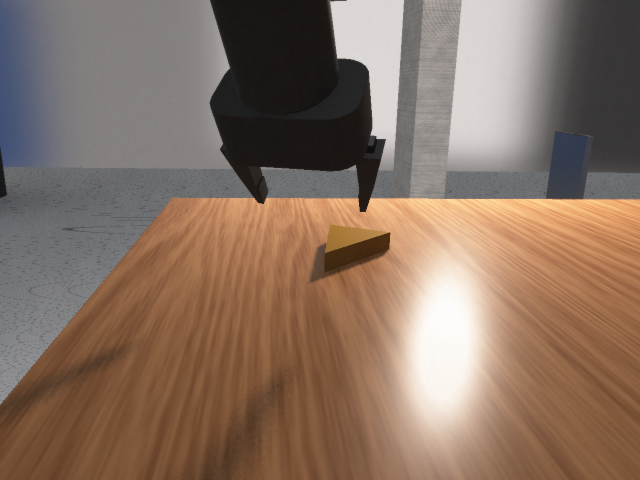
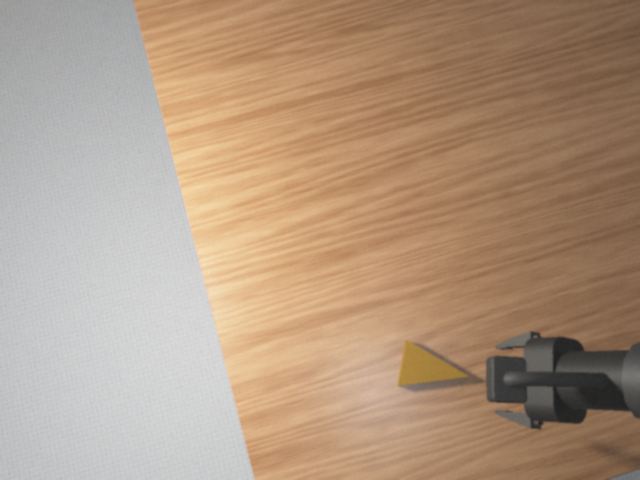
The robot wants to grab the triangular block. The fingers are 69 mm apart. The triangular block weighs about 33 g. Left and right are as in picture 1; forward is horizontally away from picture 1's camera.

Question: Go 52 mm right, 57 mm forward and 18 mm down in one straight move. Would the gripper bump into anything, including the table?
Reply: No.
